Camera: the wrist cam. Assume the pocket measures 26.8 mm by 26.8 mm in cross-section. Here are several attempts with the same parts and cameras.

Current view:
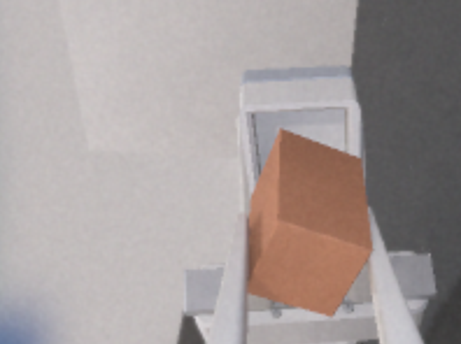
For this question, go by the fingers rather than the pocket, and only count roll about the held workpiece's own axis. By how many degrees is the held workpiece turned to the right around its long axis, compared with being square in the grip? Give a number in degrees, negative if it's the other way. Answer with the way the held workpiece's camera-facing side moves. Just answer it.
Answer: 25
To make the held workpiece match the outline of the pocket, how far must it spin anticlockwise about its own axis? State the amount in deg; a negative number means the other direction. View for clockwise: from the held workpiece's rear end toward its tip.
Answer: 25
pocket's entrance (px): x=302, y=155

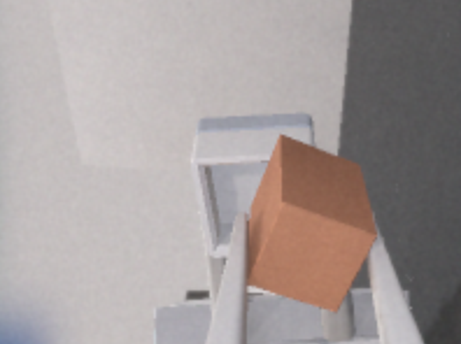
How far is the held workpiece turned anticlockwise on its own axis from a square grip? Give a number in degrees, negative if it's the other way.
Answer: -26
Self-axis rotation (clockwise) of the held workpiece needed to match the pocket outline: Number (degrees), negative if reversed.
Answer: -26
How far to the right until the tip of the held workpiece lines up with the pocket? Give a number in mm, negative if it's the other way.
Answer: -12
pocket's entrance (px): x=259, y=207

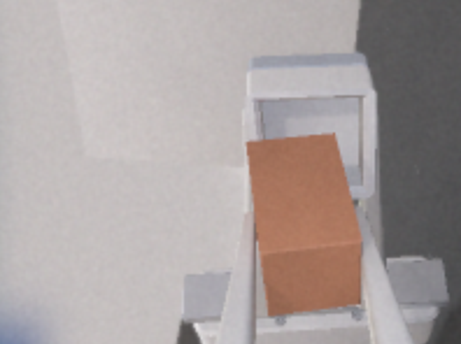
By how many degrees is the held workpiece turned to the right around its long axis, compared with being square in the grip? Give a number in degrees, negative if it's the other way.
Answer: 0
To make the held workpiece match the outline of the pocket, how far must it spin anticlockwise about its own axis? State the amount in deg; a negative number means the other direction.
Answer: 0
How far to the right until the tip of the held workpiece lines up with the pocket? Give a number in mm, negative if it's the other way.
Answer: 6
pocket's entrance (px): x=314, y=148

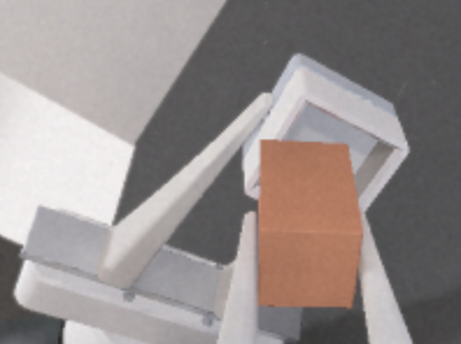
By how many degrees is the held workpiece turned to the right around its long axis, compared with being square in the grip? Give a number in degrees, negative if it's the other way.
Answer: 7
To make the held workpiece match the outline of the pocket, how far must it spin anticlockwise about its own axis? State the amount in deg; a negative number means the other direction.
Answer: -26
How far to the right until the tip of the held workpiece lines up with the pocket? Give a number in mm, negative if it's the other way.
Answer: 7
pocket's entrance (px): x=326, y=170

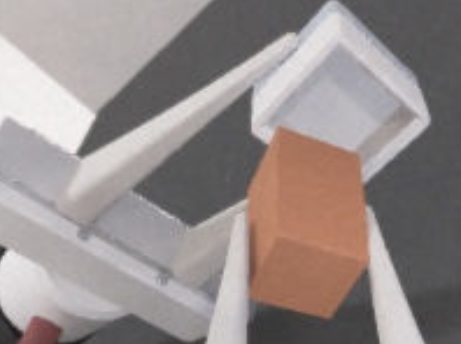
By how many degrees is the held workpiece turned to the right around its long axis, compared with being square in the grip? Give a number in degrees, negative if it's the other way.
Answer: 26
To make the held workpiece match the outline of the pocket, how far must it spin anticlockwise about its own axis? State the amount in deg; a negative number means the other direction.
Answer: -19
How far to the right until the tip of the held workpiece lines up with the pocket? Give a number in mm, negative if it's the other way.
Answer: 11
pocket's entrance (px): x=341, y=124

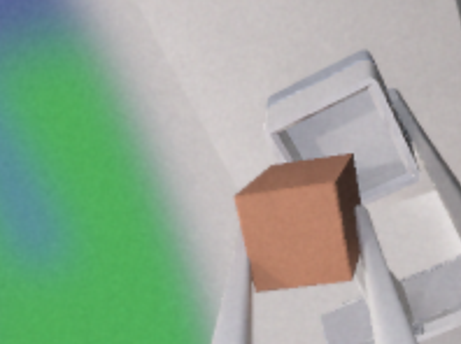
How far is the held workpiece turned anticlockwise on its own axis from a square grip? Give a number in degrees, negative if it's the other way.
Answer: 7
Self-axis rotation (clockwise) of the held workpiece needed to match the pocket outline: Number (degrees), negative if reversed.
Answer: -16
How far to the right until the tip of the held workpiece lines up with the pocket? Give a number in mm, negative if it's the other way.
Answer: 8
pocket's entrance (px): x=344, y=156

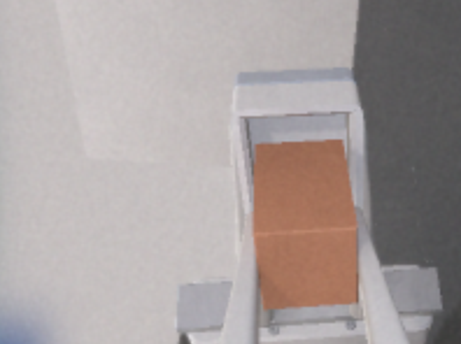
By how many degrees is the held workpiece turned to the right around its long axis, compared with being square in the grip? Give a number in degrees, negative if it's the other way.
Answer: 0
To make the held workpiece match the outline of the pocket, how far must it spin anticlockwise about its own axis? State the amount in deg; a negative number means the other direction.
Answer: 0
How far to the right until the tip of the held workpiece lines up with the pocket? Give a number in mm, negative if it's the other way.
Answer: 0
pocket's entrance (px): x=300, y=165

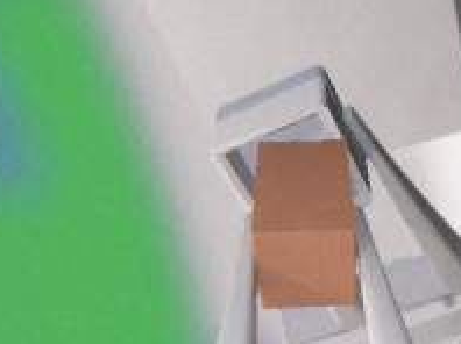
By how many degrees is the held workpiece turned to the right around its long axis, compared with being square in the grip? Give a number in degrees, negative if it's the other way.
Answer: 0
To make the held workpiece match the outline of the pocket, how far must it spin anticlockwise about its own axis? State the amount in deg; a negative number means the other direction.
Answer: 22
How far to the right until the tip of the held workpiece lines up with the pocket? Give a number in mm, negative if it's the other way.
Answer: -3
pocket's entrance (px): x=293, y=179
